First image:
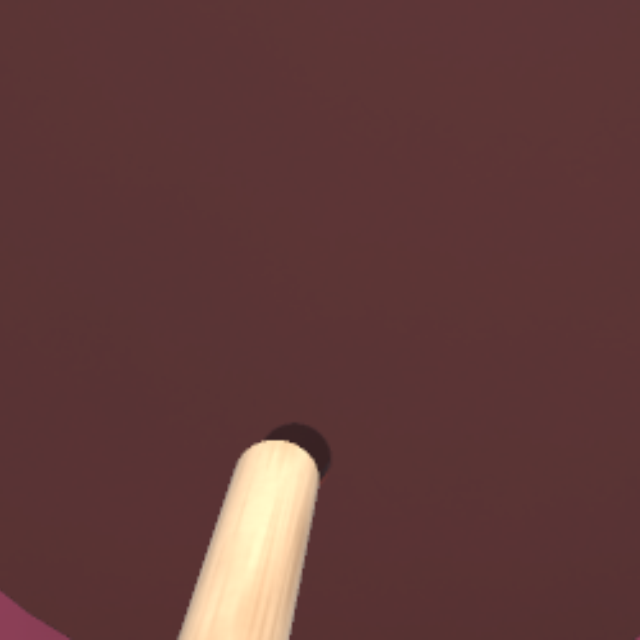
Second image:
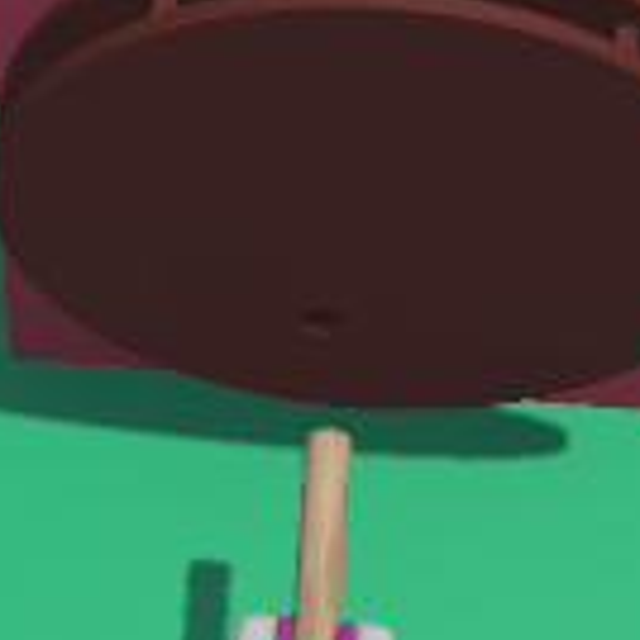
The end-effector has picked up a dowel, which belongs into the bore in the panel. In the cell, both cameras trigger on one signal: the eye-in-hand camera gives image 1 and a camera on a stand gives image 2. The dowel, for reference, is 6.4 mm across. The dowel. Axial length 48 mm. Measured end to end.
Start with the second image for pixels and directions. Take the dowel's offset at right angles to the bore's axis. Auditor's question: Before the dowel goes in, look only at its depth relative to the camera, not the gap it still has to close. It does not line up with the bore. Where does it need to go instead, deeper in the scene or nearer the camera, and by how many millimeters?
Deeper in the scene, 10.0 mm

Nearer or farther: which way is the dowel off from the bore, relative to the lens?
Nearer

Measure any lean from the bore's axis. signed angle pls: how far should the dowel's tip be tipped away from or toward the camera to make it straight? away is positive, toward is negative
+4°

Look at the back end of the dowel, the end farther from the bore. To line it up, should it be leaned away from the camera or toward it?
Toward it

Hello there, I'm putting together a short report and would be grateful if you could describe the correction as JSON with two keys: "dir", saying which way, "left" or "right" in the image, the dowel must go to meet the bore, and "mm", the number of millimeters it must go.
{"dir": "left", "mm": 2.3}

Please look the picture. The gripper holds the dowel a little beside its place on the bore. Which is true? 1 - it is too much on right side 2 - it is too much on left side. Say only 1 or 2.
1
